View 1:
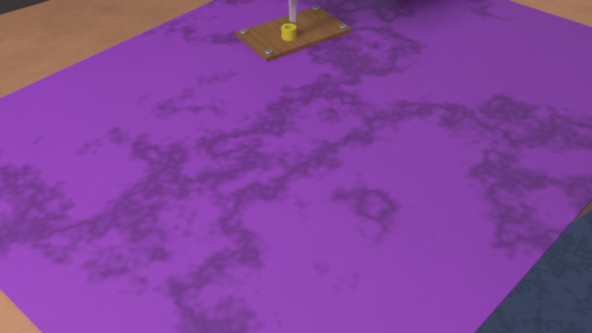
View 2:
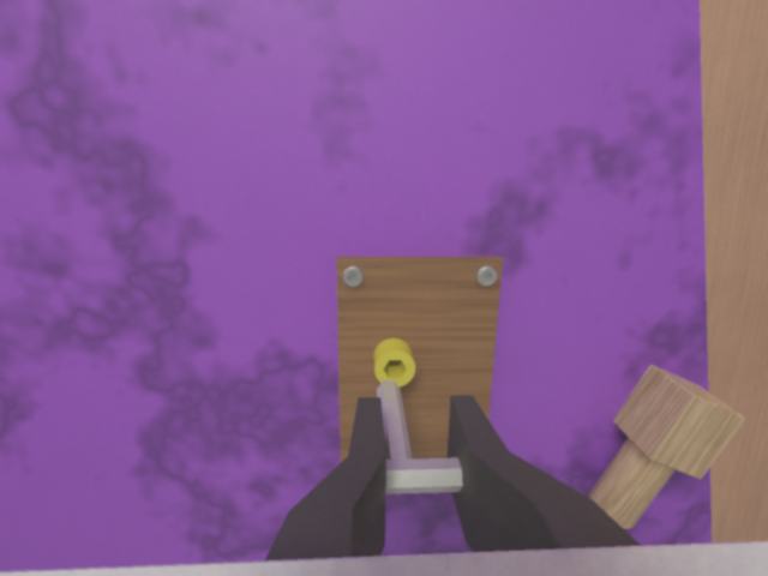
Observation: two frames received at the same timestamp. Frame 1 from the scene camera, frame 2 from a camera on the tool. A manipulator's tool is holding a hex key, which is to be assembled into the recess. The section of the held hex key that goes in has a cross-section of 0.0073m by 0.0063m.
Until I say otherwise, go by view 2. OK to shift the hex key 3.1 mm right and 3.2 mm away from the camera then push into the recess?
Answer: Not yet. That move goes the wrong way. Move the hex key 3.1 mm right and 3.2 mm toward the camera. Then push it straight in.
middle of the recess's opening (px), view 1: [288, 27]
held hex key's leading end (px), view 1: [293, 20]
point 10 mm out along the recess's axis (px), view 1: [288, 16]
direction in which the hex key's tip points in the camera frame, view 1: [0.02, 0.77, 0.64]
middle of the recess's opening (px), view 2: [395, 369]
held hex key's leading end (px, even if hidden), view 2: [388, 388]
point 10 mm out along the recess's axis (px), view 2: [397, 384]
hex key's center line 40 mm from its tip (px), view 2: [399, 477]
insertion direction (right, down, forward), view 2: [-0.05, -0.29, 0.96]
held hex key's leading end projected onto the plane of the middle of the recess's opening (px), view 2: [387, 379]
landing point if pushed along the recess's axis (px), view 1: [293, 27]
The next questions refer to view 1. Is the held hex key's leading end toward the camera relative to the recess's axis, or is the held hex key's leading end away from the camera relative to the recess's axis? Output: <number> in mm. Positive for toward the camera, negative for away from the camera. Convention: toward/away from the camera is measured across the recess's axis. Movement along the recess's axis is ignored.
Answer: 0.3
